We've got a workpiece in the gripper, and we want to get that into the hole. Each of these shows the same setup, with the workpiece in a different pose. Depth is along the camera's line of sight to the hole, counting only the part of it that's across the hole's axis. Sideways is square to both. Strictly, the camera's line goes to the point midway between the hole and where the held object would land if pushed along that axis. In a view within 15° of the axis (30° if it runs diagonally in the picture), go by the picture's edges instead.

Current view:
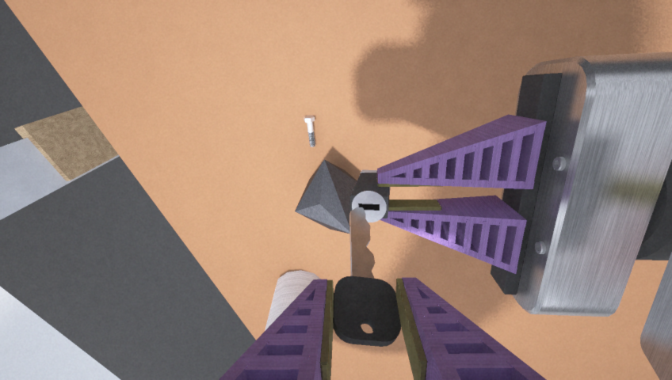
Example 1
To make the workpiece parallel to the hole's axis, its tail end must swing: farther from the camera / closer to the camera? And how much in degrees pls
17° closer

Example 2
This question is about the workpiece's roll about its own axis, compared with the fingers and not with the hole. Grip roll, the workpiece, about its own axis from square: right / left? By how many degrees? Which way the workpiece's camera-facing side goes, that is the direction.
11° right

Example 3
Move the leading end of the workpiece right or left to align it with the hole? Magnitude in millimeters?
3.4 mm right

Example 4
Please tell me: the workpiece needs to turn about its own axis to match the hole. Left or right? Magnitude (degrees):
13° left
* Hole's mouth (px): (368, 207)
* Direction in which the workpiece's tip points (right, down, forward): [0.02, -0.63, 0.77]

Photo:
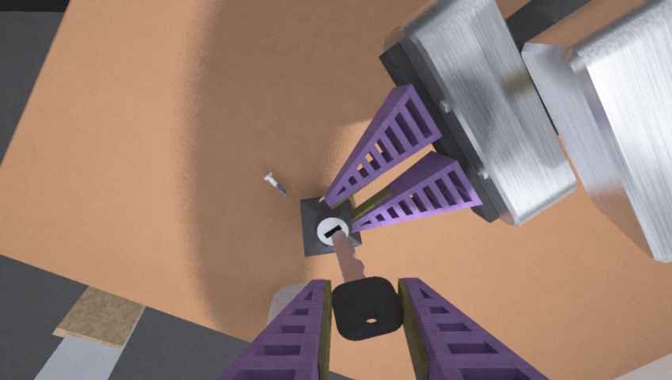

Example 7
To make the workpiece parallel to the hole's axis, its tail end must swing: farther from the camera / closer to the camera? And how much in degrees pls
0°

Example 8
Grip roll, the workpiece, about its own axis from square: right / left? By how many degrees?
5° left

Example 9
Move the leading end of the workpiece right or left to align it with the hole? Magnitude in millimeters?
2.9 mm left

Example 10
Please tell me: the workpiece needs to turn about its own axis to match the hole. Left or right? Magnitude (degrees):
28° left
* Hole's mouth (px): (332, 231)
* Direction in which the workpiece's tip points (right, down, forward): [-0.17, -0.35, 0.92]

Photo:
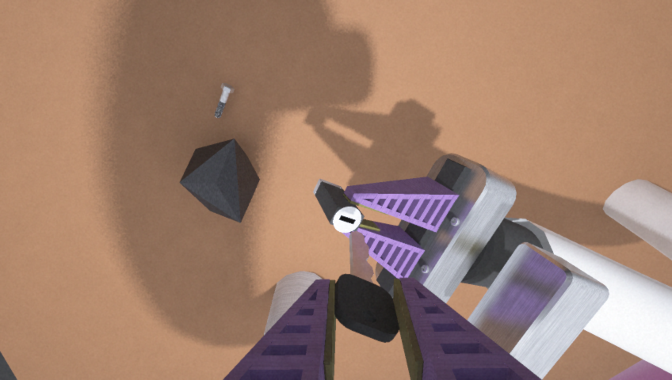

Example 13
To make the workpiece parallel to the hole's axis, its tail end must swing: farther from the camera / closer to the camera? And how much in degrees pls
12° farther

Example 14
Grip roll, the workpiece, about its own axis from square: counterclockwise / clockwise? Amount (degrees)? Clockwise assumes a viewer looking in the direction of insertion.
28° clockwise

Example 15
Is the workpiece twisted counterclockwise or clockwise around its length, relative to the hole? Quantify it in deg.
1° counterclockwise
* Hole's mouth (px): (347, 219)
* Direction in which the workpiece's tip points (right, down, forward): [0.03, -0.33, 0.94]

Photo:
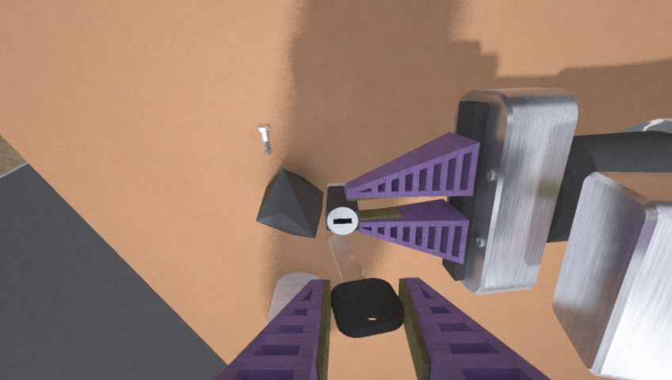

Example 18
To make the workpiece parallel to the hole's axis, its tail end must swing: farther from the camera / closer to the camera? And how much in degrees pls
3° farther

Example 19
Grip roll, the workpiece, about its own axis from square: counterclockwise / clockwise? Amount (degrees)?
0°

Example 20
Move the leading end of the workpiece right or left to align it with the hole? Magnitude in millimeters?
2.7 mm right

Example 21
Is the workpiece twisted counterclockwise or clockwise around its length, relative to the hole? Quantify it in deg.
0°
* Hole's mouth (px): (342, 221)
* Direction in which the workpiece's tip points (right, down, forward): [-0.20, -0.31, 0.93]

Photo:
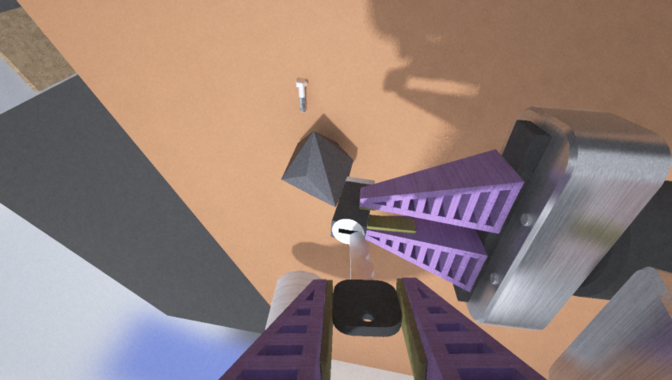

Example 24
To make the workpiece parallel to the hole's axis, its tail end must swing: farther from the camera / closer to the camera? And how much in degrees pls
15° farther

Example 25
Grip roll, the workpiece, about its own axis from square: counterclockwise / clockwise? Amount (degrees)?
4° clockwise

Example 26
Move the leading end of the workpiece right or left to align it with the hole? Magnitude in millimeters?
4.6 mm left

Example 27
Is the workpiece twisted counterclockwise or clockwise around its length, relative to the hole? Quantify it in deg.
3° counterclockwise
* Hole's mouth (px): (348, 232)
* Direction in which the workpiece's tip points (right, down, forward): [0.03, -0.33, 0.94]

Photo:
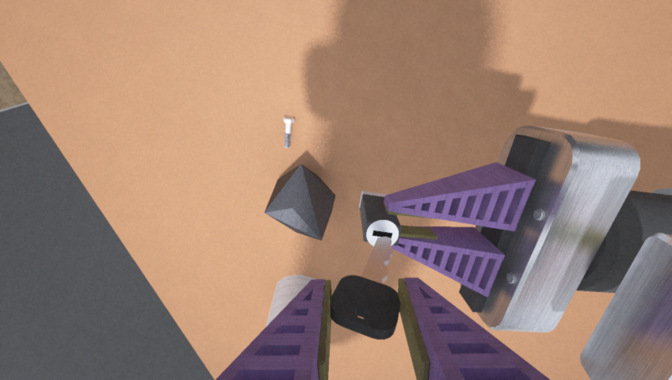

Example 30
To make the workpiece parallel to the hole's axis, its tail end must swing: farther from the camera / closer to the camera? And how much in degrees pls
8° farther

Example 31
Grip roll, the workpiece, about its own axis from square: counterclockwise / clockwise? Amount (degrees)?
12° clockwise

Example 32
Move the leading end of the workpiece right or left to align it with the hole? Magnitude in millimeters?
1.5 mm left

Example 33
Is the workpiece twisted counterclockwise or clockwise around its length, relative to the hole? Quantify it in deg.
1° clockwise
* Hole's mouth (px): (382, 234)
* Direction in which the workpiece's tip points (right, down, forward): [0.31, -0.28, 0.91]

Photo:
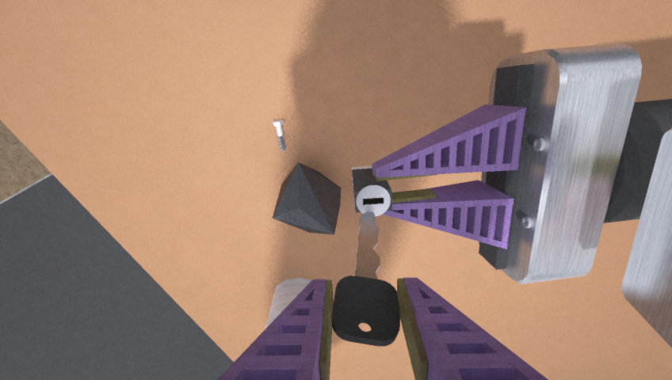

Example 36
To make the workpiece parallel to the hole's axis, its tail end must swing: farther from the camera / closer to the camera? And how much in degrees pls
14° closer

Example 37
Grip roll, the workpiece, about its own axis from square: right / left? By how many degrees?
7° right

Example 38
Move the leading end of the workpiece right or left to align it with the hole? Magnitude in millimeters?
2.3 mm right

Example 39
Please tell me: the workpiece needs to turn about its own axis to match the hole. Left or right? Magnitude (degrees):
10° left
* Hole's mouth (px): (373, 201)
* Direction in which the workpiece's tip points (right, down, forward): [0.13, -0.58, 0.80]

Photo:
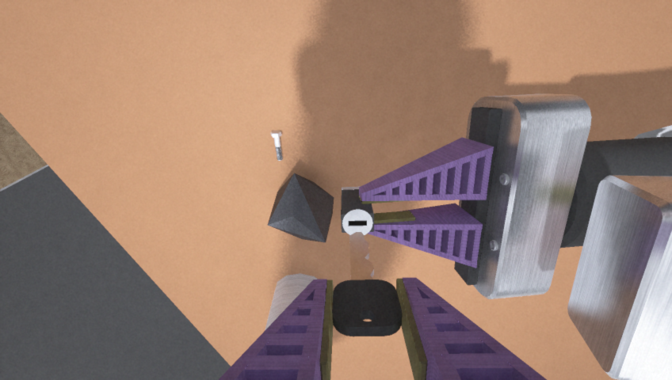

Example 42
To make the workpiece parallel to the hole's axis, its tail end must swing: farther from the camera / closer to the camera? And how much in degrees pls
0°

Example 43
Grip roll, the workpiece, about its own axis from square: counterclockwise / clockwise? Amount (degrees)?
0°

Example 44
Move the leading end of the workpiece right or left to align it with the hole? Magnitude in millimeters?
0.0 mm

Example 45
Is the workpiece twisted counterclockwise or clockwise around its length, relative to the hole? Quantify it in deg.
0°
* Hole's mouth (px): (357, 223)
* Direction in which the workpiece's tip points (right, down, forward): [0.03, -0.33, 0.94]
